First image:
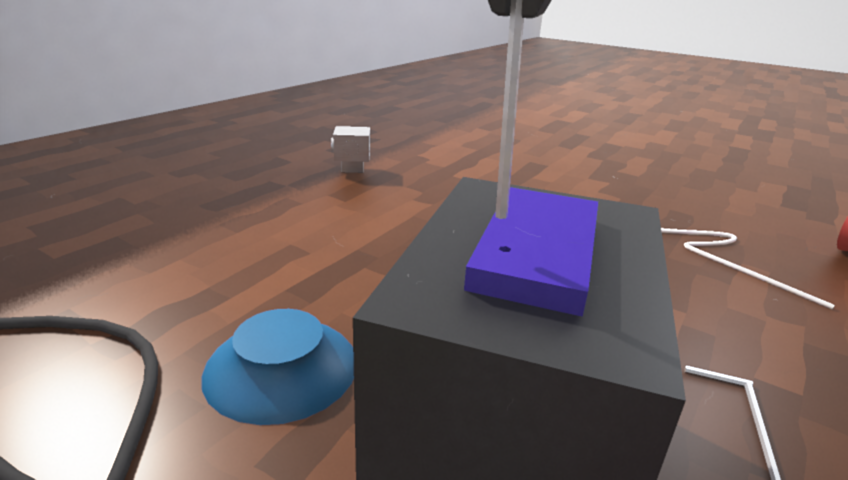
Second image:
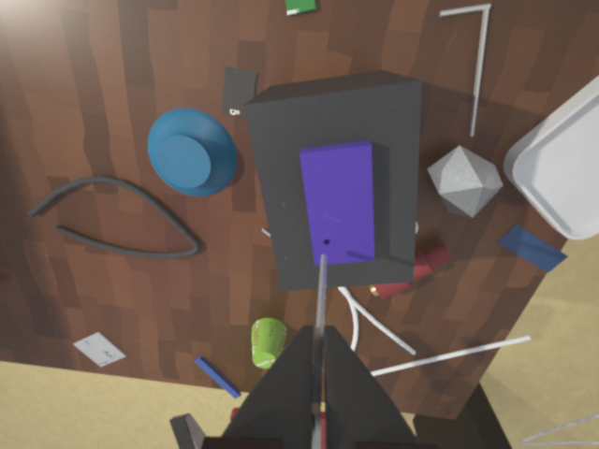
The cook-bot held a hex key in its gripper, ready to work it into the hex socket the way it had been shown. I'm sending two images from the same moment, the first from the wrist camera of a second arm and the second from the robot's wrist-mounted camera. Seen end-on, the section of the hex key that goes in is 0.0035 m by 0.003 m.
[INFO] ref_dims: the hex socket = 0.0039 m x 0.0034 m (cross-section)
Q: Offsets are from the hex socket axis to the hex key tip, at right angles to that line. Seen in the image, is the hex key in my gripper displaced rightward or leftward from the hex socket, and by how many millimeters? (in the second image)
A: Leftward, 1.8 mm
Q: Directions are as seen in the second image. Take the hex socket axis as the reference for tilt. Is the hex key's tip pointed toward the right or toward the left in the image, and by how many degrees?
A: Toward the right, 3°
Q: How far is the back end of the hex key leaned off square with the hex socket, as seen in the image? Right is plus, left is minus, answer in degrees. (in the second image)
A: -3°
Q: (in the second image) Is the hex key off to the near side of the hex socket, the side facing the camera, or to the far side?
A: far
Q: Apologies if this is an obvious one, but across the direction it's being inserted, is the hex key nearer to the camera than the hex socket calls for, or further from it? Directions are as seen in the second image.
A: further
